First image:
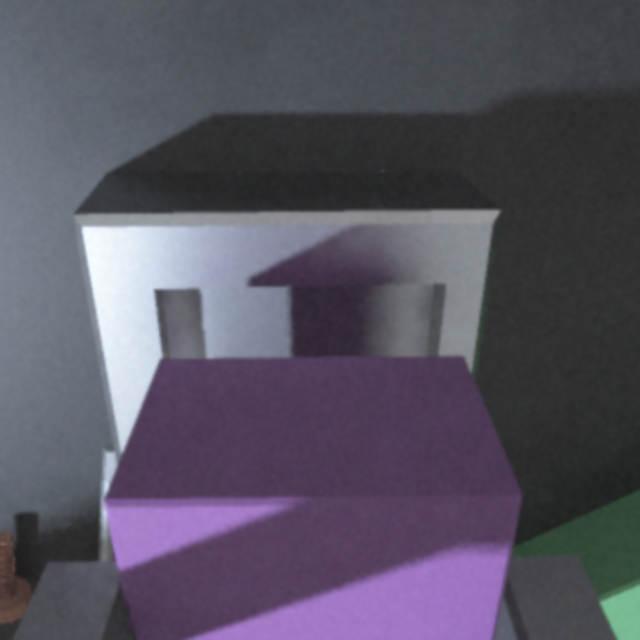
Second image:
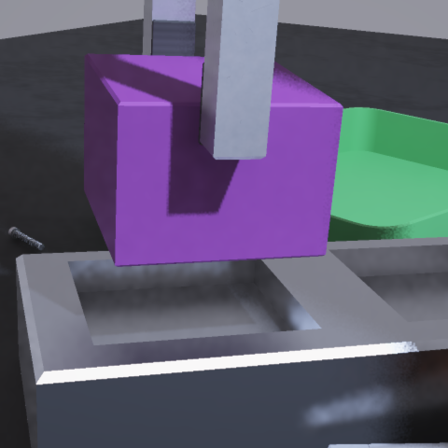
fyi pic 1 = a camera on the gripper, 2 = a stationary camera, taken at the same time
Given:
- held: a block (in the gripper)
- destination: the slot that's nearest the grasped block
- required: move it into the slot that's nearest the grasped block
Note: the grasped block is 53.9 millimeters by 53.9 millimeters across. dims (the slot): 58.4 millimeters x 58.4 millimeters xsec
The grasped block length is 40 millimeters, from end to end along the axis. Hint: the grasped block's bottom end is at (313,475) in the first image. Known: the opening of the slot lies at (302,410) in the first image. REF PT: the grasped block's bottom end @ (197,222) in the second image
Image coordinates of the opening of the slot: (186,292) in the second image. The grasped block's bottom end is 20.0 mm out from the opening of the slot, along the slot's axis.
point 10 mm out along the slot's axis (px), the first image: (305,435)
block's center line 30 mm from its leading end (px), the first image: (314,591)
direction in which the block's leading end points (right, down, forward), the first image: [-0.02, -0.51, 0.86]
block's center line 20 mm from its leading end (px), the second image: (201,152)
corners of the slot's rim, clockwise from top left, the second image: (67,261), (255,253), (321,328), (93,345)
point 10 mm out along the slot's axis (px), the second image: (187,258)
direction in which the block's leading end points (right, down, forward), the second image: [-0.09, 0.92, 0.39]
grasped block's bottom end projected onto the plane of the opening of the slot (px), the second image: (194,290)
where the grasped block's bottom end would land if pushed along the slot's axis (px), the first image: (307,420)
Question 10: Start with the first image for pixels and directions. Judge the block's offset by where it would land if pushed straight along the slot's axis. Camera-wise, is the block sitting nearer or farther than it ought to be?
farther
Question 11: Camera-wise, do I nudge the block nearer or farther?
nearer
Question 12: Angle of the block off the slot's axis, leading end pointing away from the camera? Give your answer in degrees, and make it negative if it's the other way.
0
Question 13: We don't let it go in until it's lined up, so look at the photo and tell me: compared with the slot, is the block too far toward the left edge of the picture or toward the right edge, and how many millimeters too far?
Toward the right edge, 0.8 mm
